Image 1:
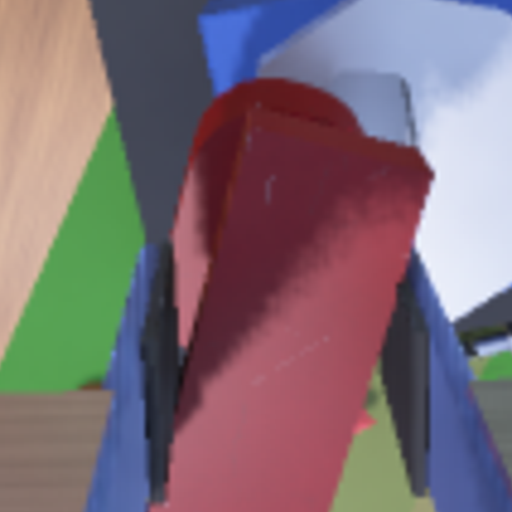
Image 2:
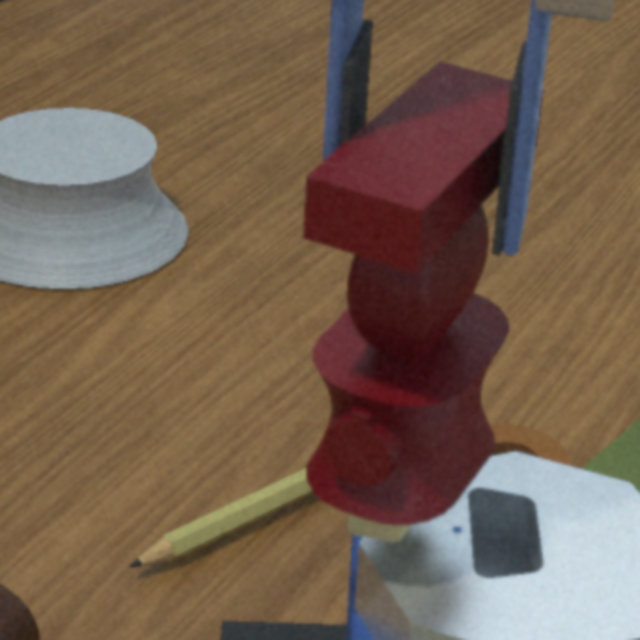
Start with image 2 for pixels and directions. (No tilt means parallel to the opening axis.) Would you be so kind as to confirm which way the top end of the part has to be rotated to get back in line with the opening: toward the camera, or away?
Away
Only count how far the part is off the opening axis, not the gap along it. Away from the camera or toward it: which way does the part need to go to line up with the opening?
away
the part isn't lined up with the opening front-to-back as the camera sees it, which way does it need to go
back, away from the camera
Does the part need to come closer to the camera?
No.
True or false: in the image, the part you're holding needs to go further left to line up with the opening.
False
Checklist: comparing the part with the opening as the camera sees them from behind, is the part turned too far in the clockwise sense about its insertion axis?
Yes
